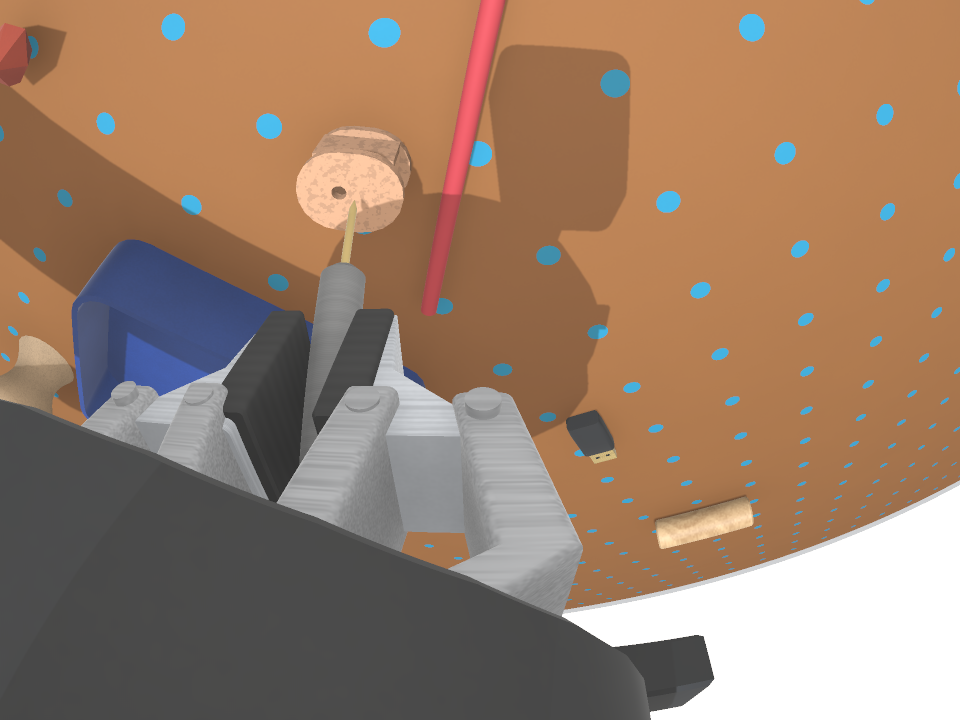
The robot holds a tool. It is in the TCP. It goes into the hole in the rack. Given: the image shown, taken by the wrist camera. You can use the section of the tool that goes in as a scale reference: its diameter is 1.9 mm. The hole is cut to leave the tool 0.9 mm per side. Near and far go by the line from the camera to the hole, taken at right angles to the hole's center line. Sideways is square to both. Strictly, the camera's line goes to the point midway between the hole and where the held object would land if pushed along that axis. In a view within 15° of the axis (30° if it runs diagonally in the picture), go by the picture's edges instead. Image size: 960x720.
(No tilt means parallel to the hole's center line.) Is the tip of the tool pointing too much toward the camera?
Yes
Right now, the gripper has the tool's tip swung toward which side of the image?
Left
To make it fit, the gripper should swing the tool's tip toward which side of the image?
Right
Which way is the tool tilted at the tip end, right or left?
Left
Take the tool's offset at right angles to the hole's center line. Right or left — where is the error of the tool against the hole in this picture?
Right
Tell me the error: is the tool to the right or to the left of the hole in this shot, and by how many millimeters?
To the right, 4 millimeters
